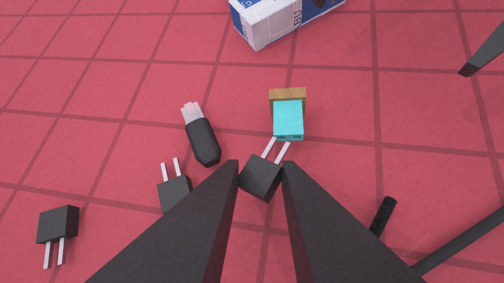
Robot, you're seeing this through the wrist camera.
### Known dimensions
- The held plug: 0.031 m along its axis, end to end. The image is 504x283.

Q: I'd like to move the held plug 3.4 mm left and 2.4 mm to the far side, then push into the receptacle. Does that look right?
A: No. That move goes the wrong way. Swing the held plug's back end 28.9 degrees right, pivoting on its leading end. Turn it 11.9 degrees clockwise, as seen from its back end. Shift the held plug 3.4 mm right and 2.4 mm to the far side. Then slide it straight in.

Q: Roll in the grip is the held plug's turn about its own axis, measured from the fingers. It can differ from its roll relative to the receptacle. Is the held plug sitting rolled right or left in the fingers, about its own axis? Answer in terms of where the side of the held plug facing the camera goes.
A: left

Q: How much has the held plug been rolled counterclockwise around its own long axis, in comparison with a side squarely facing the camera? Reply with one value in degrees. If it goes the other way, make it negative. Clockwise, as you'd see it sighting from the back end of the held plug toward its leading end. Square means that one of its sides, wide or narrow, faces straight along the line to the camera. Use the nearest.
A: +26.1
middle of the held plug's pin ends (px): (281, 140)
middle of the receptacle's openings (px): (288, 137)
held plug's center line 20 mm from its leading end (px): (262, 173)
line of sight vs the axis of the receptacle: 63.4 degrees
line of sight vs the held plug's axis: 69.4 degrees
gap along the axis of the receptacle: 2.7 mm
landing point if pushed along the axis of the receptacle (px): (281, 135)
